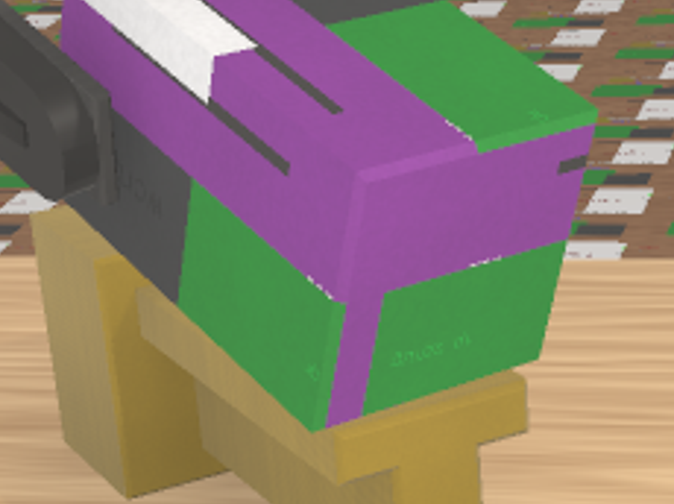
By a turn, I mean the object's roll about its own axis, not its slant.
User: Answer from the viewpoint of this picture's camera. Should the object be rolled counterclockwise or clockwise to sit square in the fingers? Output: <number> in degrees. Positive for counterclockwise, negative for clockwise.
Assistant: 9
